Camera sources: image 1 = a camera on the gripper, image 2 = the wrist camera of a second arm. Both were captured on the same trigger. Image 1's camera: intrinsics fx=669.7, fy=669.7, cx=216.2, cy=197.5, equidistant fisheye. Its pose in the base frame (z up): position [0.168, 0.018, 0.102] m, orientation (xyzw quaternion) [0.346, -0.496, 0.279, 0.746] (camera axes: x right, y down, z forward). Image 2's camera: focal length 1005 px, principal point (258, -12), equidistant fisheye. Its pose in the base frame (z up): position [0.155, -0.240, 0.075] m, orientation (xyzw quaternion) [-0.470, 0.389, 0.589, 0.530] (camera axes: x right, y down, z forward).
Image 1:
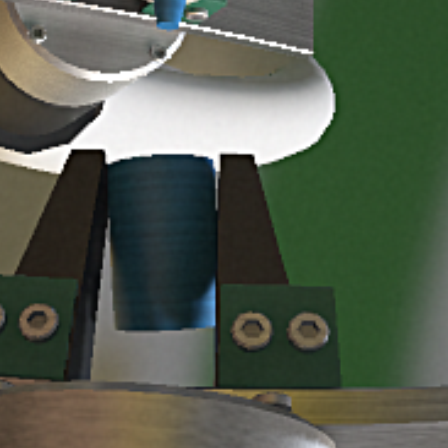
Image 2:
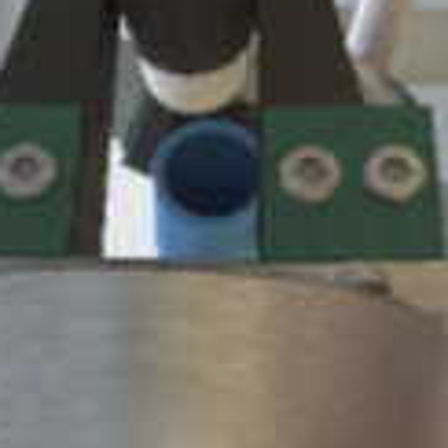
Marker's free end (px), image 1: (167, 26)
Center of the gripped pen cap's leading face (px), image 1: (160, 163)
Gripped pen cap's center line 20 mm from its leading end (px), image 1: (165, 269)
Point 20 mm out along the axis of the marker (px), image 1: (163, 122)
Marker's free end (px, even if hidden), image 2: (198, 96)
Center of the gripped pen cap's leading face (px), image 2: (212, 173)
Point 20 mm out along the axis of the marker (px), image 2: (204, 159)
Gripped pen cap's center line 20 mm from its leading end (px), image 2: (208, 216)
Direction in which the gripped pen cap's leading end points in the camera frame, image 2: [0.08, -0.57, -0.82]
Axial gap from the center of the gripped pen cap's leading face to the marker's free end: 0.028 m
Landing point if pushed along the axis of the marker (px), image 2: (204, 87)
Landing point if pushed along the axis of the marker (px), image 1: (167, 22)

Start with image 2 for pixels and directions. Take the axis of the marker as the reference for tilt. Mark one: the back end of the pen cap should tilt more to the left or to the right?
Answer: right

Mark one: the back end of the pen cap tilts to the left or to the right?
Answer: left

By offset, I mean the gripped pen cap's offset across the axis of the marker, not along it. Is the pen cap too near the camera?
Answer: No

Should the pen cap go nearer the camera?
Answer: Yes

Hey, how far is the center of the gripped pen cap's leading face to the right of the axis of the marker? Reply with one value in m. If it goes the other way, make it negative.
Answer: 0.001

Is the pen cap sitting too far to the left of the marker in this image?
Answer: No

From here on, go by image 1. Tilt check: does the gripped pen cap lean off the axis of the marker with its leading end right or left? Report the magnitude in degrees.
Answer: 5.0° left

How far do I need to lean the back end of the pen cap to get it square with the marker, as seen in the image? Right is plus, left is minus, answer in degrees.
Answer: -5.0°
